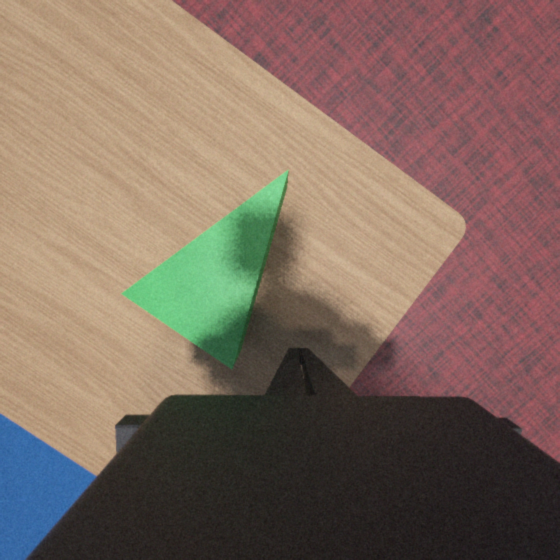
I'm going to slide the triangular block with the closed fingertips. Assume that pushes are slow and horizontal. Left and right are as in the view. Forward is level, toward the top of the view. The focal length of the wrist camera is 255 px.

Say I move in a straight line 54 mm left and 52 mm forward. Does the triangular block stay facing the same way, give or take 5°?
No.

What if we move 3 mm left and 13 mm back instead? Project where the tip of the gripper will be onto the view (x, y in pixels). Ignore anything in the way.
(293, 371)

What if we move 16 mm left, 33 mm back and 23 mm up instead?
(270, 427)
